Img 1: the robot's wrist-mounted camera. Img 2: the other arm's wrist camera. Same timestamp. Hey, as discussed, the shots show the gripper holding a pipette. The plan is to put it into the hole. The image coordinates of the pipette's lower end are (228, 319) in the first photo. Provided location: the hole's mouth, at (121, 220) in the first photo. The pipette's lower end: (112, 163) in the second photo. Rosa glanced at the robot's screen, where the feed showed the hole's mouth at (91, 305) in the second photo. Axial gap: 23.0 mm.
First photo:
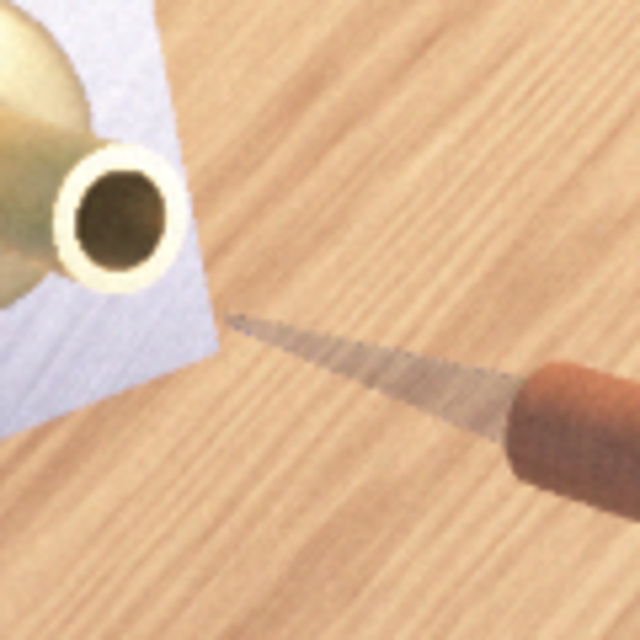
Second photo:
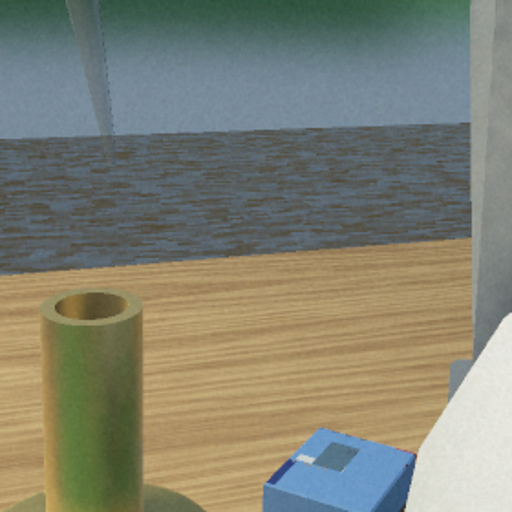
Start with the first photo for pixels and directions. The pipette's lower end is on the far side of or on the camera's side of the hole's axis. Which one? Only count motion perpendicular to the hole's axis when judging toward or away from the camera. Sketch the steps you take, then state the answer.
The first photo: tip at (228, 319), hole at (121, 220)
The second photo: tip at (112, 163), hole at (91, 305)
Let g be the gap along the axis, d the offset away from the first photo's camera, and s the offset downward in the first photo
s ≈ 6.2 mm
In the first photo it looks 13.6 mm out along the axis: 0.52 g + 0.85 d - 0.02 s = 13.6
In the second photo it looks 23.4 mm out along the axis: 0.93 g + 0.3 d + 0.22 s = 23.4
Solving: g = 23.0 mm, d = 2.1 mm
Final answer: far side

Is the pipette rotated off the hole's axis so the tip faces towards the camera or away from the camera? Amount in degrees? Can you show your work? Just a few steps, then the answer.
If it were straight, the pipette would be seen about 35° from end-on
It's seen about 49° from end-on
Its back end leans 49 - 35 = 14° away from the camera, so its tip points towards the camera
Final answer: towards, 14 degrees

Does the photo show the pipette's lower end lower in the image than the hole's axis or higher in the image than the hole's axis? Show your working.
Tip at (228, 319), hole at (121, 220)
Gap along the axis ≈ 23.0 mm
Pushed straight in, it lands at (118, 277)
Its miss has a component of 54.5 px down in the image
Scale that way ≈ 8.87 px/mm
Offset = 54.5 / 8.87 = 6.1 mm
Final answer: lower
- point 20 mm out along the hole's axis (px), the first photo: (216, 252)
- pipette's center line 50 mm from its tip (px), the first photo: (621, 447)
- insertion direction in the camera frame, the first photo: [-0.61, -0.26, 0.75]
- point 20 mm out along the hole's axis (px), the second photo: (89, 189)
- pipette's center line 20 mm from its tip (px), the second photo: (90, 43)
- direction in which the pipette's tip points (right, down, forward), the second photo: [0.16, 0.98, 0.12]
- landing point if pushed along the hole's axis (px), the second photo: (114, 293)

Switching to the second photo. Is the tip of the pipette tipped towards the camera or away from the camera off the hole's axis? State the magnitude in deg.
towards, 10 degrees

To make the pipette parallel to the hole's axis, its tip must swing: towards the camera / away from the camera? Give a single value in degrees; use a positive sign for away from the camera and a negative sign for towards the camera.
10

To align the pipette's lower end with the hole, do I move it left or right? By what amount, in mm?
left, 3.7 mm

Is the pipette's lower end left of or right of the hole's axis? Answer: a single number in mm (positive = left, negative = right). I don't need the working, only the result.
-3.7
